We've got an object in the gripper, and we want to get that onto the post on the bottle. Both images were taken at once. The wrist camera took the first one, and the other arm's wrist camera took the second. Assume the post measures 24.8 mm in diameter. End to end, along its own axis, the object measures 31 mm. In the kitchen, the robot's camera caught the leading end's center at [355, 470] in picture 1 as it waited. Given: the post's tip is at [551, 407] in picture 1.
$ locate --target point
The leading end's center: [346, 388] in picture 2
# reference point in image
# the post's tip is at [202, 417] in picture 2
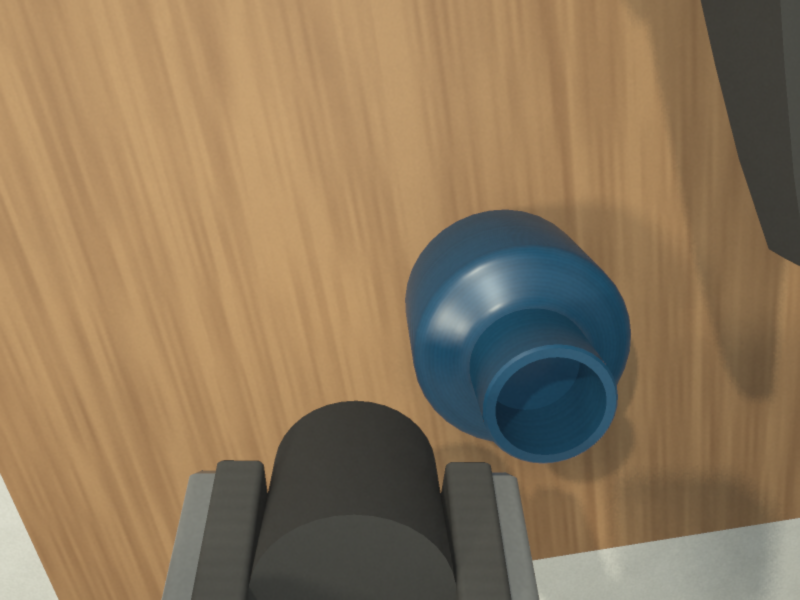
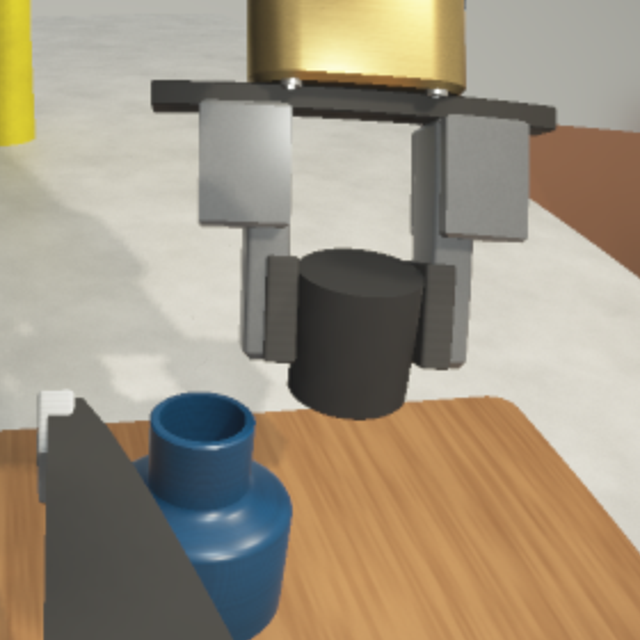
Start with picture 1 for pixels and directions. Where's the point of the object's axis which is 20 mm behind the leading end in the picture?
[353, 546]
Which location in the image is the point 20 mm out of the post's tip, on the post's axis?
[583, 472]
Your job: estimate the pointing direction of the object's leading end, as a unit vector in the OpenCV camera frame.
[-0.04, -0.38, 0.92]
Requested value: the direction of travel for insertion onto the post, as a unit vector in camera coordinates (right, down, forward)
[-0.04, -0.38, 0.93]
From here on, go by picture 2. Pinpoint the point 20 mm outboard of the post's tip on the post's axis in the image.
[206, 340]
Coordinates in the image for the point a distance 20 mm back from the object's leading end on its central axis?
[356, 314]
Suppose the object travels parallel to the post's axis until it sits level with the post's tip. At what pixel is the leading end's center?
[345, 396]
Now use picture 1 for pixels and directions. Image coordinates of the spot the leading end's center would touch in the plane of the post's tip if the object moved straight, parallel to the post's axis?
[355, 463]
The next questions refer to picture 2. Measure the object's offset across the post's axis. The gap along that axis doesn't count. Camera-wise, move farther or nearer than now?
Nearer
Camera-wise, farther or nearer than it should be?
Farther
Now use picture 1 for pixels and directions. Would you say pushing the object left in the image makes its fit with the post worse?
Yes
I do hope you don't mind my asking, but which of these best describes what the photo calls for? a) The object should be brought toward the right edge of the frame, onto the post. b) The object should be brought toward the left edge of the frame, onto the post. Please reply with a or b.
a
